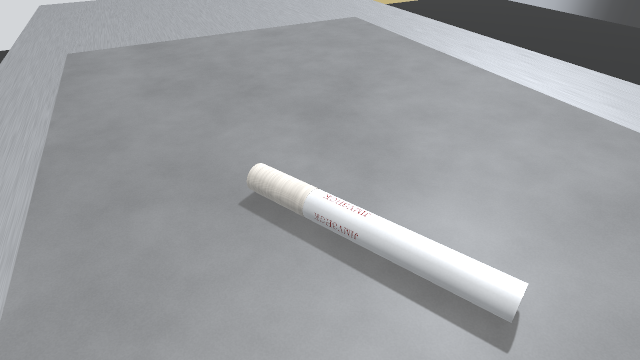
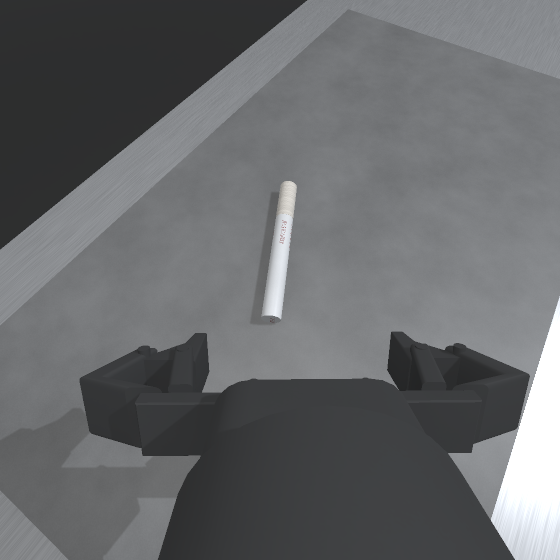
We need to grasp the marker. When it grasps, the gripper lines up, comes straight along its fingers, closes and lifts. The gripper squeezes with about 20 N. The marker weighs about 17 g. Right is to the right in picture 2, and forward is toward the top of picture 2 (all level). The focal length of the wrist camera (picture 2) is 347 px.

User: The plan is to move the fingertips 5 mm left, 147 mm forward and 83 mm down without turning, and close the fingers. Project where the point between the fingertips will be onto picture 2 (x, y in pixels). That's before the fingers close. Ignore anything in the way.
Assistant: (283, 211)

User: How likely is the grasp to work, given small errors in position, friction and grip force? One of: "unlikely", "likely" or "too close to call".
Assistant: unlikely

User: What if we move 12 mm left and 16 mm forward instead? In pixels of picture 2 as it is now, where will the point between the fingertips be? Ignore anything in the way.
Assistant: (273, 319)

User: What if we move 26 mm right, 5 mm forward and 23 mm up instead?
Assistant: (367, 324)
